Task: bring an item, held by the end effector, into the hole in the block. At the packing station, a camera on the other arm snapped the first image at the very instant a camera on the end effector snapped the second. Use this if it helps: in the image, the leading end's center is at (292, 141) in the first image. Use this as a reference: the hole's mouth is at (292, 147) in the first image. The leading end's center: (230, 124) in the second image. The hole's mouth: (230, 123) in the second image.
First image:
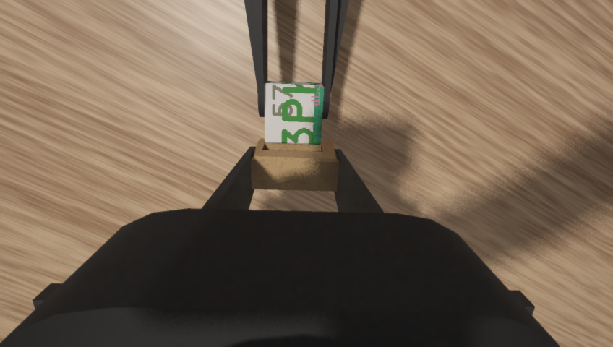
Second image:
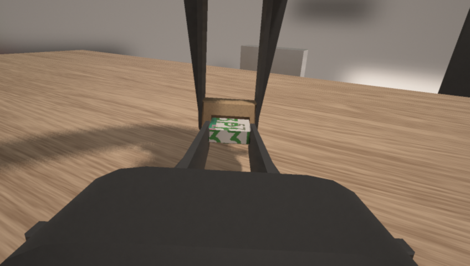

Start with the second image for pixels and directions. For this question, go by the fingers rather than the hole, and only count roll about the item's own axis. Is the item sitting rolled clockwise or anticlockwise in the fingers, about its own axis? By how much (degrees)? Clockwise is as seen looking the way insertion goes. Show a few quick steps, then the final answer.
Across its leading end, its midline runs from (213, 123) to (247, 125)
Square in the fingers, that would run from (213, 123) to (247, 125)
So it's rolled about 0°
=> 0°

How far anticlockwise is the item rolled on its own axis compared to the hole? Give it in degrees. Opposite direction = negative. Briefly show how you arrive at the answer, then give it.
Across its leading end, its midline runs from (213, 123) to (247, 125)
Matched to the hole, that would run from (213, 123) to (247, 125)
So it's rolled about 0°
=> 0

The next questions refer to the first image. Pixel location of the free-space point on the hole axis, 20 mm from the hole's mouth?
(293, 106)

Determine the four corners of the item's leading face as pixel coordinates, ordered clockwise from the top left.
(267, 137), (318, 139), (319, 144), (266, 142)

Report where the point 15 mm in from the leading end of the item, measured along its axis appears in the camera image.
(293, 110)

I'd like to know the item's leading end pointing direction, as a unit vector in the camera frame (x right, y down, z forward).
[-0.04, 0.92, 0.38]

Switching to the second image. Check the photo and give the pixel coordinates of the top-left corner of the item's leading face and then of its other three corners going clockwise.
(213, 118), (247, 120), (246, 131), (212, 129)

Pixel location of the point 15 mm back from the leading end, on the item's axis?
(229, 130)

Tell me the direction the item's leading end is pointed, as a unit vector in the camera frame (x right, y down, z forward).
[0.00, -0.30, 0.95]

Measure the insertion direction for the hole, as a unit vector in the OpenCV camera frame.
[0.00, -0.30, 0.95]

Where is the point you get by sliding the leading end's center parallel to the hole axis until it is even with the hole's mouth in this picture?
(230, 123)

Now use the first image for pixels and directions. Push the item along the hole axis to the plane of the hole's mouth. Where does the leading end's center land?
(292, 147)
